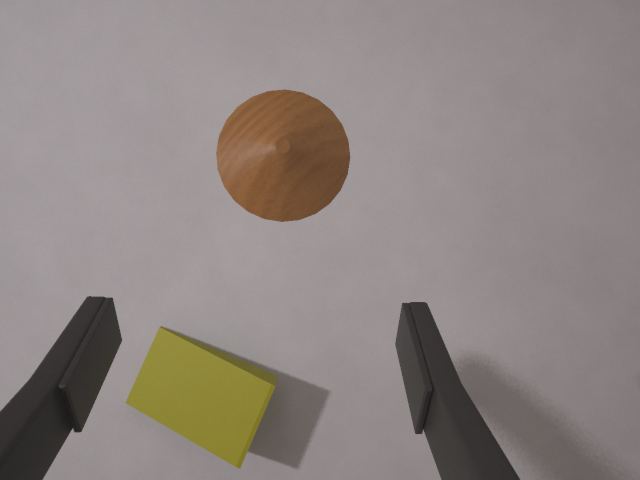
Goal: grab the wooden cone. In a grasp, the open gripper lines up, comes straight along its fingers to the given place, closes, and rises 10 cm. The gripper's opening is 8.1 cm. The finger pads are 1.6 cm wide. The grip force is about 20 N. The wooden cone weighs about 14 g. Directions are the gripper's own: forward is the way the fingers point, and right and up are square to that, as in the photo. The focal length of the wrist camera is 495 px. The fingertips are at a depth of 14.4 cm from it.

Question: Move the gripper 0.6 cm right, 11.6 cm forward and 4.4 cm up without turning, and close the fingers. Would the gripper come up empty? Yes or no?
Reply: Yes
